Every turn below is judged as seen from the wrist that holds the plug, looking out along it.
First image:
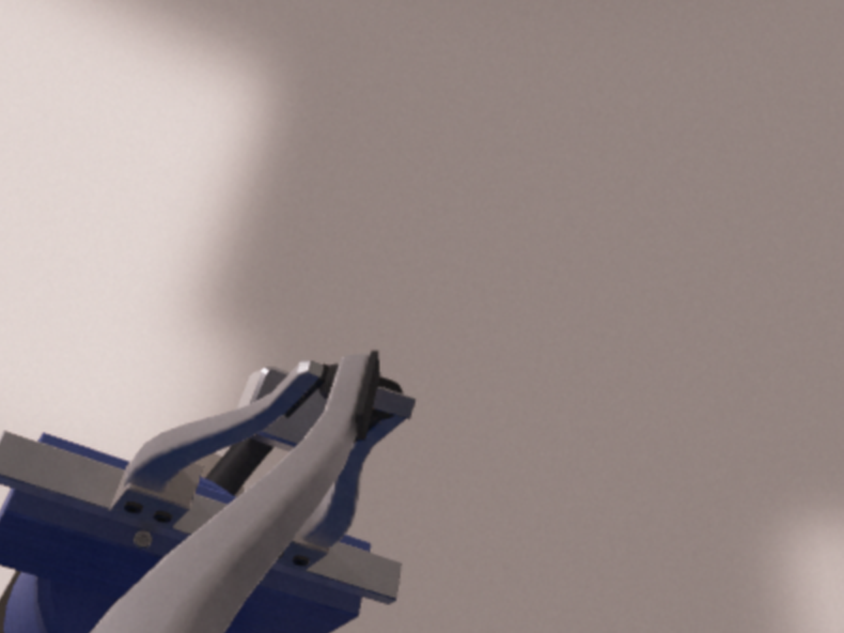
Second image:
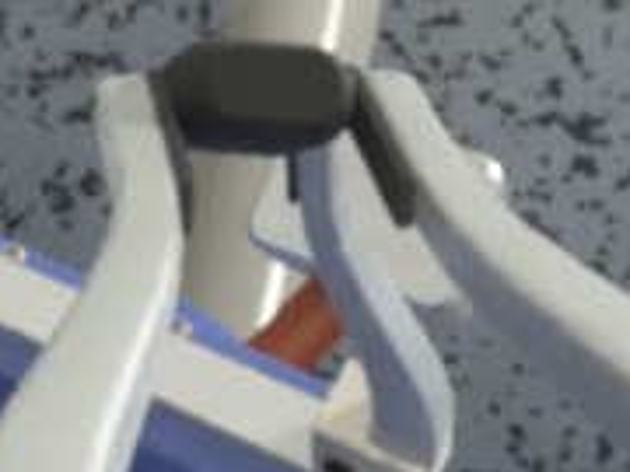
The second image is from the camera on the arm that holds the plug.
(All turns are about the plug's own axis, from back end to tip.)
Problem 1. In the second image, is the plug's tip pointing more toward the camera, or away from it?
Away
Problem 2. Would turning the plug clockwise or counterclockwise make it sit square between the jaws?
Counterclockwise
